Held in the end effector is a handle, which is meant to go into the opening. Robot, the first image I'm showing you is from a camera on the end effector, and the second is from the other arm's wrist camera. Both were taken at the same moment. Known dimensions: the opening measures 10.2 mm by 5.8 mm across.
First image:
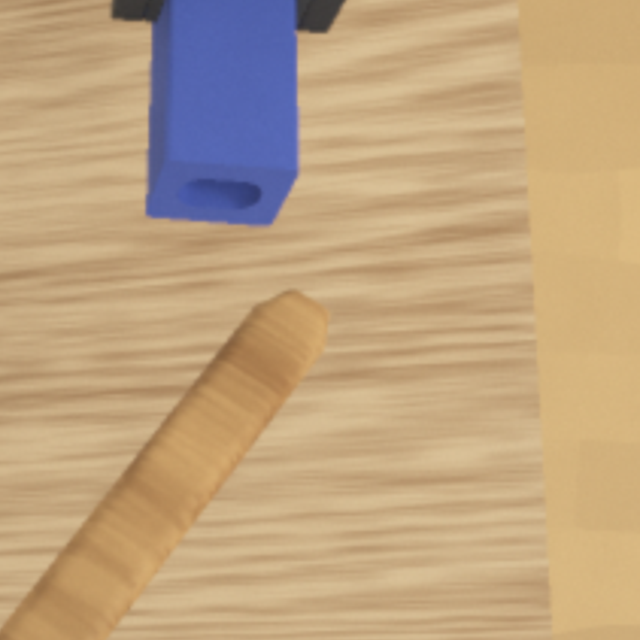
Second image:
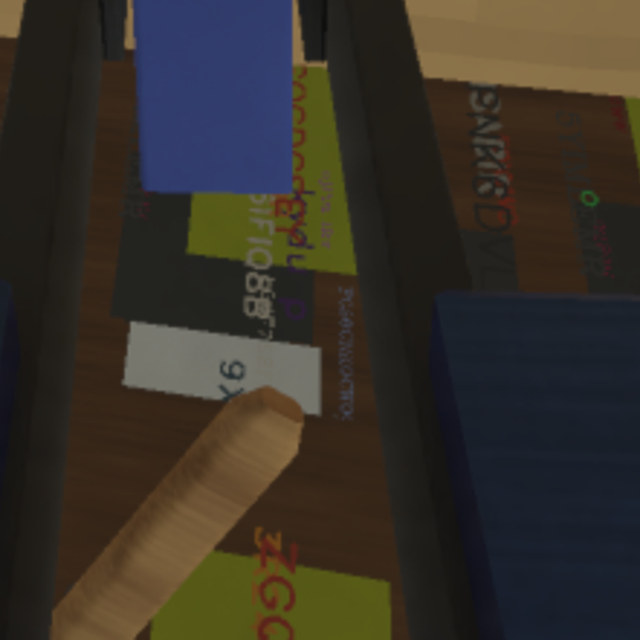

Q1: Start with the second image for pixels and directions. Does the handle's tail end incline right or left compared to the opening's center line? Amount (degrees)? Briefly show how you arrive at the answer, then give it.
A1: Leading end at (282, 404)
30 mm back along its center line: (143, 565)
If it were straight, that would be at (283, 597)
The difference has a component of 139.3 px left
At about 8.75 px/mm, that's 139.3 / 8.75 = 15.9 mm
Its tail end leans asin(15.9 / 30) = 32° that way, so its leading end points right
Final answer: Left, 32°

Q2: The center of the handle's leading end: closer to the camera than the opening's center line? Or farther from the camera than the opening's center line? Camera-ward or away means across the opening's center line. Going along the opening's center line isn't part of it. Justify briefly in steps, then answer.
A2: The second image: leading end at (282, 404), opening at (215, 150)
The first image: leading end at (306, 304), opening at (219, 194)
Let g be the gap along the axis, d the offset away from the second image's camera, and s the offset to the right in the second image
s ≈ 6.8 mm
In the second image it looks 24.3 mm out along the axis: 0.73 g - 0.69 d + 0.02 s = 24.3
In the first image it looks 12.4 mm out along the axis: 0.81 g + 0.58 d + 0.13 s = 12.4
Solving: g = 22.4 mm, d = -11.4 mm
Final answer: Closer
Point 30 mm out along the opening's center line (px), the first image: (217, 407)
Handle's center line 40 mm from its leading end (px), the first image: (98, 575)
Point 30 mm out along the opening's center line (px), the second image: (221, 353)
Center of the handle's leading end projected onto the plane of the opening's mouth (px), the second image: (281, 239)
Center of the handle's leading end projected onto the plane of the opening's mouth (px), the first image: (303, 138)
